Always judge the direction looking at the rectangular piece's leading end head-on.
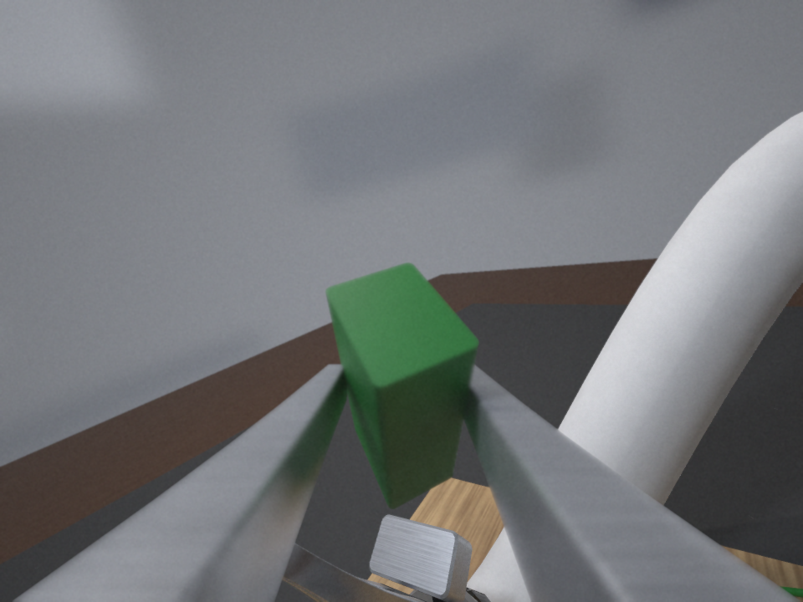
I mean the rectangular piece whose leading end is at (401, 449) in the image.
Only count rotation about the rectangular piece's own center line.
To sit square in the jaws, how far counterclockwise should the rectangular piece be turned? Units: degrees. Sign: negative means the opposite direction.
+26
